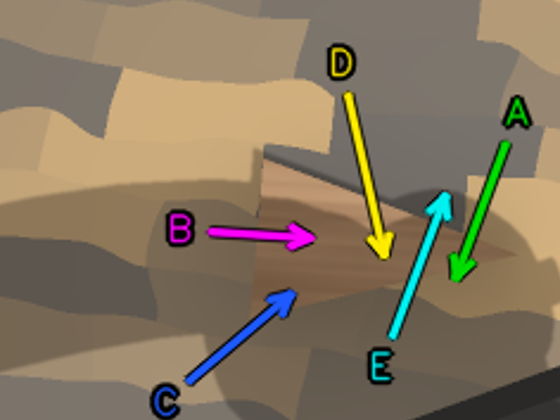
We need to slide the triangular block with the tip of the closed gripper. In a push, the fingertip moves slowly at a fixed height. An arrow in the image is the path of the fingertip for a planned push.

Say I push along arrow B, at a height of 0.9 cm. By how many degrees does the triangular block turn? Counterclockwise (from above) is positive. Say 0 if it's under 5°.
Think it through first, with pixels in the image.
The push goes from [211, 231] to [310, 238].
In the image, it goes mostly right.
The center of mass is at [349, 243].
The push's line passes through the center of mass.
Pushing right, through the center of mass, slides it with almost no turn.
Answer: 0
